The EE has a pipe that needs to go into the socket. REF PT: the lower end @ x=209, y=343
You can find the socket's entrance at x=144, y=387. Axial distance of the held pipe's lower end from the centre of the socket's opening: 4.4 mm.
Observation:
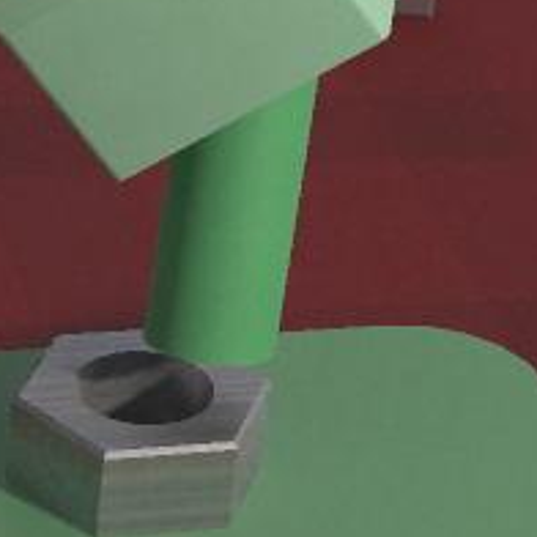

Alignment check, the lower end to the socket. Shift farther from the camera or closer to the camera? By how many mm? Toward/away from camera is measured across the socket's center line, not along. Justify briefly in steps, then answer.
Lower end at x=209, y=343, socket at x=144, y=387
Gap along the axis ≈ 4.4 mm
Pushed straight in, it lands at x=203, y=397
Its miss has a component of 5.3 px closer to the camera
Scale that way ≈ 7.33 px/mm
Offset = 5.3 / 7.33 = 0.7 mm
Answer: Farther, 0.7 mm
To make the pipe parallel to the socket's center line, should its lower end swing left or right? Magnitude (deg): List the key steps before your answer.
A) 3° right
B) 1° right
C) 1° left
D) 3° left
Lower end at x=209, y=343
10 mm back along its center line: x=229, y=209
If it were straight, that would be at x=222, y=221
The difference has a component of 6.6 px right
At about 14.2 px/mm, that's 6.6 / 14.2 = 0.5 mm
Its top leans asin(0.5 / 10) = 3° that way, so its lower end points left
Answer: A
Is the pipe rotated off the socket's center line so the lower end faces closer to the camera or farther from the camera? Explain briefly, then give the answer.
If it were straight, the pipe would be seen about 59° from end-on
It's seen about 73° from end-on
Its top leans 73 - 59 = 14° farther from the camera, so its lower end points closer to the camera
Answer: Closer
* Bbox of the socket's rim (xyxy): [73, 350, 213, 424]
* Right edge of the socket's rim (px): x=214, y=393
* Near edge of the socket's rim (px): x=139, y=424
